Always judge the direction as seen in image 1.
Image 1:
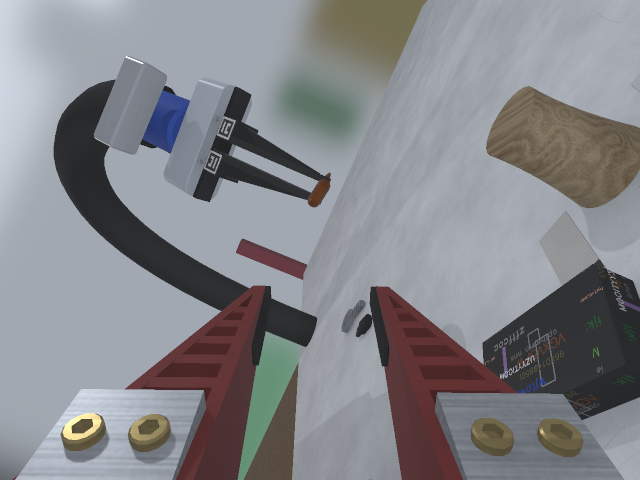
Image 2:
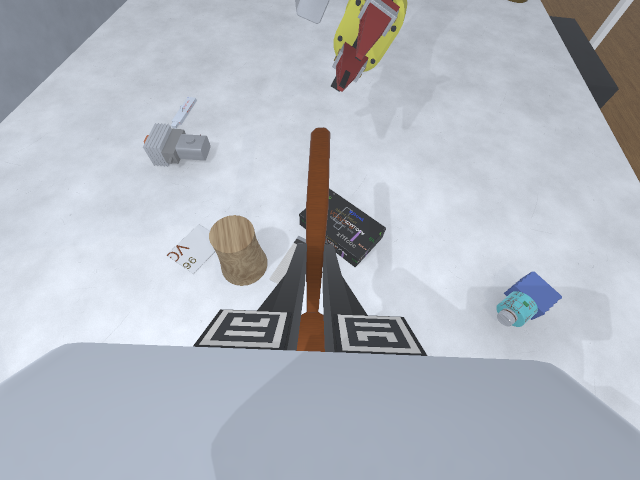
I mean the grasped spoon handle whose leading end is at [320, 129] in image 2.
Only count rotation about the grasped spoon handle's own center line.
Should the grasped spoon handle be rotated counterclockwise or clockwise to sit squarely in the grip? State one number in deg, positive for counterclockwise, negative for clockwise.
10
